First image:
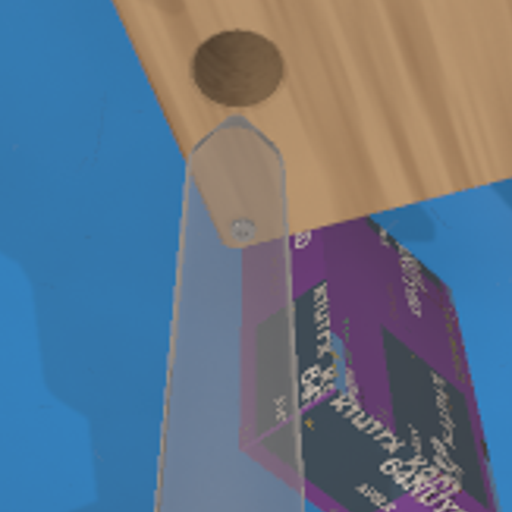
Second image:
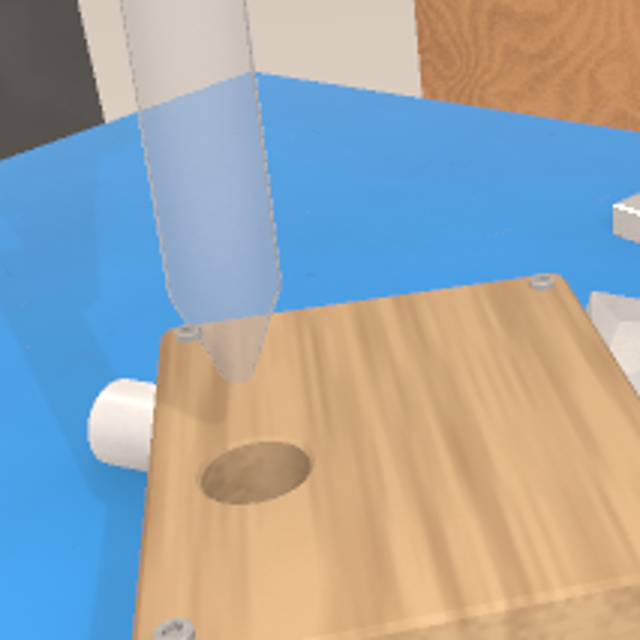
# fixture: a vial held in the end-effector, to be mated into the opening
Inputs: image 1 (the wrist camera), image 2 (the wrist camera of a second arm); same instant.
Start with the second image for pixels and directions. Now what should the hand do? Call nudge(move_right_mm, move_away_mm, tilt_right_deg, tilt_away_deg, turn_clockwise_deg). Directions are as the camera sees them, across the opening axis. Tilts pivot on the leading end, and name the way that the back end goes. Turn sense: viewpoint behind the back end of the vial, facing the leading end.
nudge(0.0, 0.0, -2, -4, 0)
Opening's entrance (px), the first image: (237, 71)
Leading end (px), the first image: (236, 123)
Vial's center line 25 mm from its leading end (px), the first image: (234, 213)
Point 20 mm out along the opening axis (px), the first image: (235, 137)
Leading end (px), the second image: (238, 377)
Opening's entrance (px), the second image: (255, 468)
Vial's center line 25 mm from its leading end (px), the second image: (214, 213)
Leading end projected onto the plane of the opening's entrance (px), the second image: (255, 468)
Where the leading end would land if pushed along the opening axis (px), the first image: (237, 71)
